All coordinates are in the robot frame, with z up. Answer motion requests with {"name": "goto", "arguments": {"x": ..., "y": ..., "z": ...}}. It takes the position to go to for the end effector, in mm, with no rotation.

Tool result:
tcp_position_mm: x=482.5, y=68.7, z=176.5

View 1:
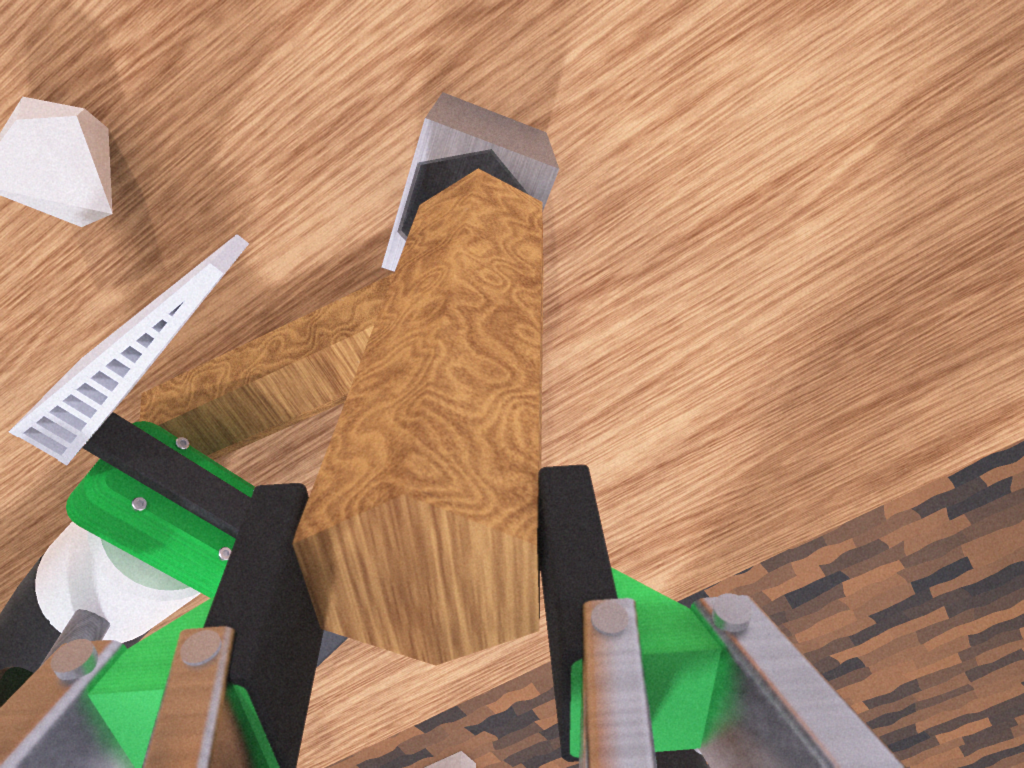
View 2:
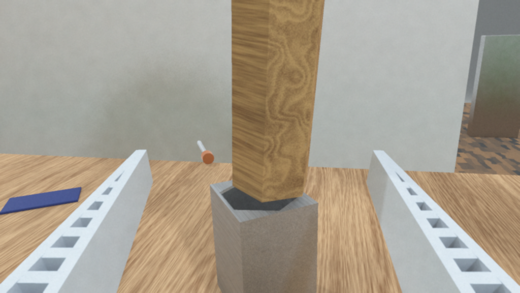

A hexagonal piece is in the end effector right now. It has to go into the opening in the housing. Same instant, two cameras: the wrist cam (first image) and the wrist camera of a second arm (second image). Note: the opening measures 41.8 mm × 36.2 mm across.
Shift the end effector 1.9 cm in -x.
{"name": "goto", "arguments": {"x": 463.5, "y": 68.7, "z": 176.5}}
